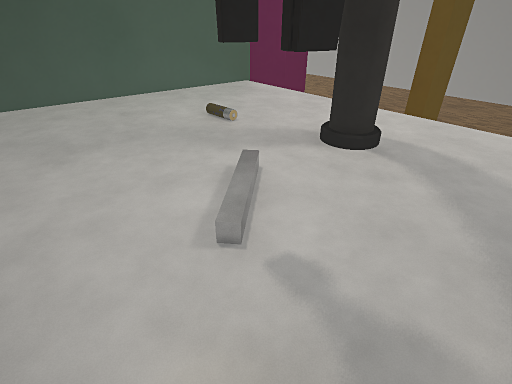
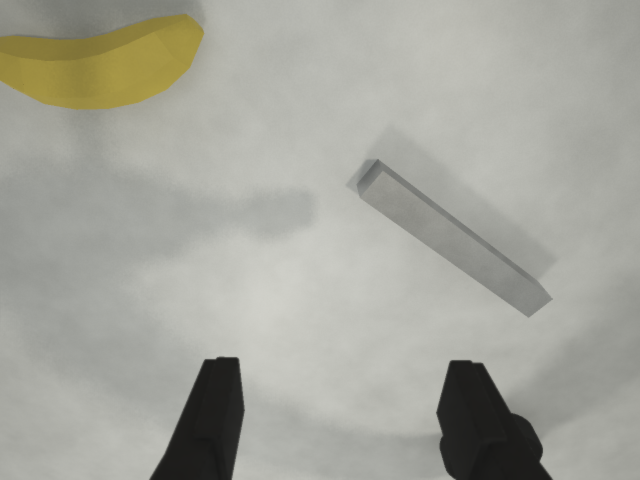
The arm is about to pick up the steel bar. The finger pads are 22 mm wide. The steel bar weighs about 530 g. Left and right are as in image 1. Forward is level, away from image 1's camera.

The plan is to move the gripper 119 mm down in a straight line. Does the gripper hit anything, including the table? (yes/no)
no
